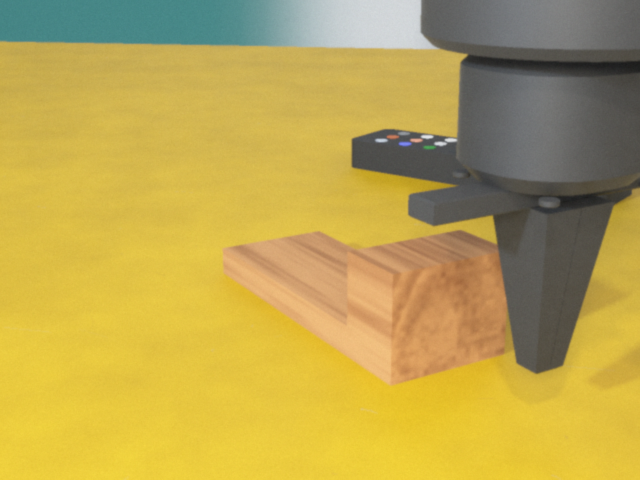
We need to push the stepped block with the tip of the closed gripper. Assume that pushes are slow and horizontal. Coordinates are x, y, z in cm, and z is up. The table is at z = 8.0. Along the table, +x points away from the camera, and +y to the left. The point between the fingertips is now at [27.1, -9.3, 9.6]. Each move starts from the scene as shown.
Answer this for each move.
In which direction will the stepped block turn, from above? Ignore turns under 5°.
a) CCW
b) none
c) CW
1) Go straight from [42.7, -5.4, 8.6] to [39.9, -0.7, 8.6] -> a
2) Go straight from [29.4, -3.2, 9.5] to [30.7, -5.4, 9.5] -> a
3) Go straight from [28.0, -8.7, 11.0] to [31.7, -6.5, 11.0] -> b
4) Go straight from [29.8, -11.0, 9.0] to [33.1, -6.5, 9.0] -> b
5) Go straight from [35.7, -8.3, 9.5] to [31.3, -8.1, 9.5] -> c
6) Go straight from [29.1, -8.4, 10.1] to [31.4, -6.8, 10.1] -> b
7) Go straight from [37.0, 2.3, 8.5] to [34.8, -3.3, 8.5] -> c
